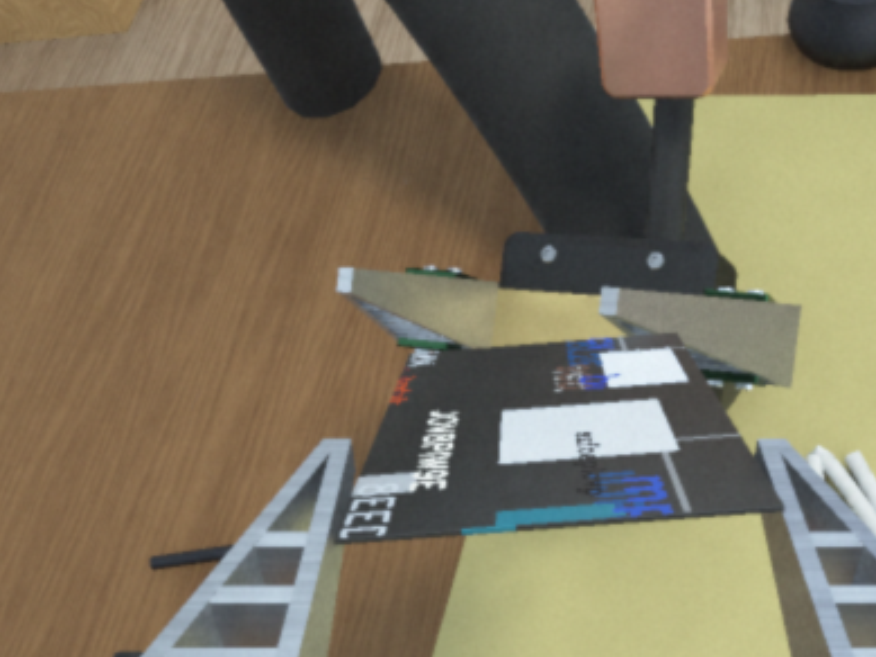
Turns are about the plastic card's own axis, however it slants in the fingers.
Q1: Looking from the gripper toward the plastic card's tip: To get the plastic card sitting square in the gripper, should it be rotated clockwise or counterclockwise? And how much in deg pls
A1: 4.7° clockwise

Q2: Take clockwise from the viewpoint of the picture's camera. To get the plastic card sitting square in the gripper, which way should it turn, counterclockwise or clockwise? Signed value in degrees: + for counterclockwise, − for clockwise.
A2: -4.7

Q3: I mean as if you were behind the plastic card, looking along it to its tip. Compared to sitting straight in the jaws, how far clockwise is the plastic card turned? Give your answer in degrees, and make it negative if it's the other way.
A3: -4.7

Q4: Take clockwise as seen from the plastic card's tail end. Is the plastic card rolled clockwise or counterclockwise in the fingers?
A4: Counterclockwise
